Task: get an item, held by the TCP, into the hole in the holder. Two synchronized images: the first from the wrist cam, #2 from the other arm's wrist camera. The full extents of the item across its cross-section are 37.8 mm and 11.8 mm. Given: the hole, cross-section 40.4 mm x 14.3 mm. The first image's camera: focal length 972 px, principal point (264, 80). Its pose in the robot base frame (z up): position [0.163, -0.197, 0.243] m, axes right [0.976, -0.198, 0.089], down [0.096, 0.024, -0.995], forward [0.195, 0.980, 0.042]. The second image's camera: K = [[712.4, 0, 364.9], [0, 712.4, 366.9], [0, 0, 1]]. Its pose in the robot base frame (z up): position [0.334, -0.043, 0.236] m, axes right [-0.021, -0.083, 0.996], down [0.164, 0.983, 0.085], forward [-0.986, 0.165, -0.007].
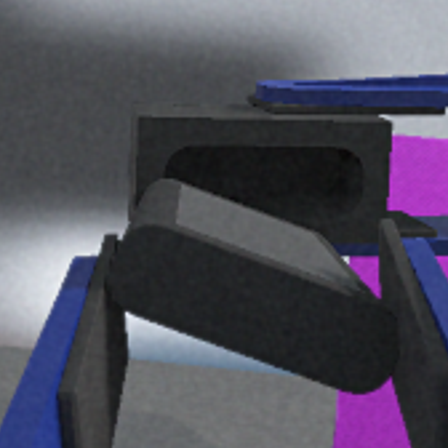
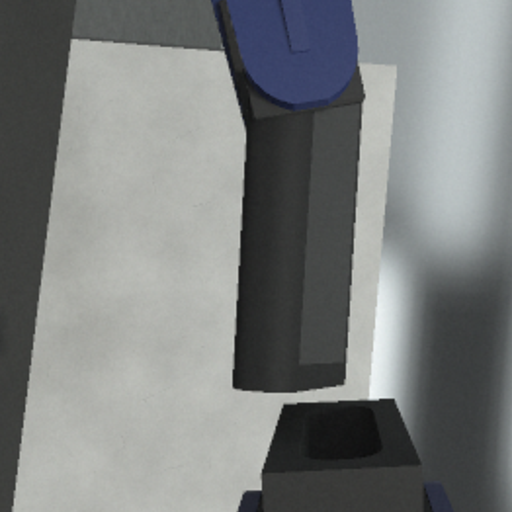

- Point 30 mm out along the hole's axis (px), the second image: (332, 270)
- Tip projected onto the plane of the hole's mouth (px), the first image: (229, 225)
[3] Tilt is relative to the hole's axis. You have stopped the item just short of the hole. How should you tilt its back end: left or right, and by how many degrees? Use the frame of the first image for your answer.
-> Right, 6°
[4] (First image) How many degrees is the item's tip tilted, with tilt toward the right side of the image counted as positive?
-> 6°
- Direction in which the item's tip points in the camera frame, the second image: [-0.06, 1.00, 0.04]
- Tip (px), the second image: (293, 386)
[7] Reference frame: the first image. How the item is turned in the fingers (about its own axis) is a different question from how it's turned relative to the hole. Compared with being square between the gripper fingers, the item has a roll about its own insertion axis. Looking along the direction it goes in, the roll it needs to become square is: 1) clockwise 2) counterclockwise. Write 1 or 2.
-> 2
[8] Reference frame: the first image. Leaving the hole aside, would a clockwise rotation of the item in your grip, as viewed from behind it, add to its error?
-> Yes
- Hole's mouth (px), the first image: (265, 182)
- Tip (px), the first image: (234, 234)
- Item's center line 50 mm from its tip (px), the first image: (250, 287)
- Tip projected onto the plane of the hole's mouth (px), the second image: (295, 422)
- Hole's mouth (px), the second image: (340, 428)
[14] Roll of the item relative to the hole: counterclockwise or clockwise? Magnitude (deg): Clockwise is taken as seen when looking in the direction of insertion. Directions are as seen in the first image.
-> Clockwise, 19 degrees
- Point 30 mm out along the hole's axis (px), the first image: (299, 217)
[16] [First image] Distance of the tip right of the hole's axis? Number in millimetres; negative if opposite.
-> -7.4
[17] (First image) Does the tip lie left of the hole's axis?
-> Yes
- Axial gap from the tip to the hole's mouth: 7.3 mm
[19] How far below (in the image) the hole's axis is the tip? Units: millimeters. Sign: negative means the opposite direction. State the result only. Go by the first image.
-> 8.4
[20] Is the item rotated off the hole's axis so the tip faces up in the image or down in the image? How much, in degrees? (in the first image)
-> Down, 6 degrees
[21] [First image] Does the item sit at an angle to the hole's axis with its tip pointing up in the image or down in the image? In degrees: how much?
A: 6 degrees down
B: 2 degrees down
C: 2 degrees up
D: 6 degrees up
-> A
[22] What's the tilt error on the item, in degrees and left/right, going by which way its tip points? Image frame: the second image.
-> 6° left
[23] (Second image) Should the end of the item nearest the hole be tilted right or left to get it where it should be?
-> right
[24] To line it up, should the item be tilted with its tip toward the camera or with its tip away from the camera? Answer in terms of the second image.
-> Tilt it 7° with its tip away from the camera.
